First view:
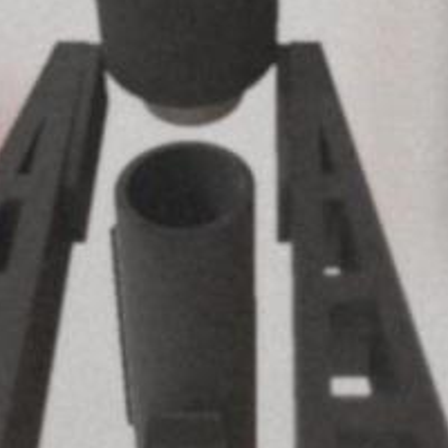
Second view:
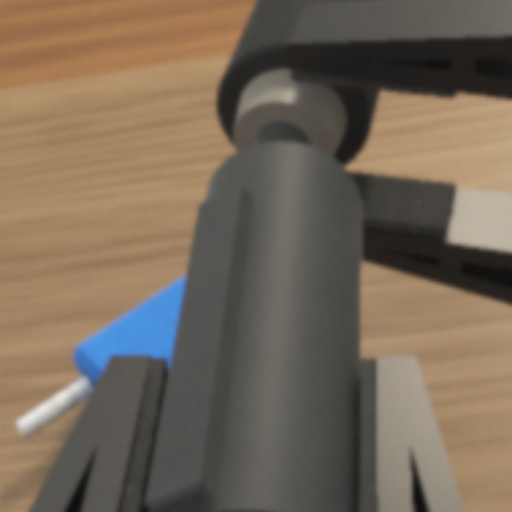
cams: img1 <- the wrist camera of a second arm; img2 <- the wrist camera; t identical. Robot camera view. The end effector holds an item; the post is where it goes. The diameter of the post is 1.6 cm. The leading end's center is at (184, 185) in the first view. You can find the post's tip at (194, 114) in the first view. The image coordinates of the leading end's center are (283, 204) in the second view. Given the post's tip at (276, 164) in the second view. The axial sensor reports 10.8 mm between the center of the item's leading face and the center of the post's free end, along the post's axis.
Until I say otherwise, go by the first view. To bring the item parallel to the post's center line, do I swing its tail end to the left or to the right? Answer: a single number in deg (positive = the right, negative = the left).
1
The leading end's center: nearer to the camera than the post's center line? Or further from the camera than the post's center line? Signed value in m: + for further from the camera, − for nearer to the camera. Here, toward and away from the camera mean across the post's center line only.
-0.0030
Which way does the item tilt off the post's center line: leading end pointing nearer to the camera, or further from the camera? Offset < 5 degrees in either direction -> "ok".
Further
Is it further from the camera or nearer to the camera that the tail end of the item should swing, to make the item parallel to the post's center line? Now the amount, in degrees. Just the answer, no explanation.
8 degrees further
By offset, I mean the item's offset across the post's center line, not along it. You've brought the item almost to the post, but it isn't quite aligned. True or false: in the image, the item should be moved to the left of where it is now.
False
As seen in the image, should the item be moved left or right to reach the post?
Right
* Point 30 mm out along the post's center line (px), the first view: (202, 251)
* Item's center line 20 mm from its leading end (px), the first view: (189, 287)
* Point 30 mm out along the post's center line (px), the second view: (226, 309)
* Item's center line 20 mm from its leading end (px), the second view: (274, 307)
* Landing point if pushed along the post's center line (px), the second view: (298, 156)
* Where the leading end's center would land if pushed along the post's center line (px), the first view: (181, 131)
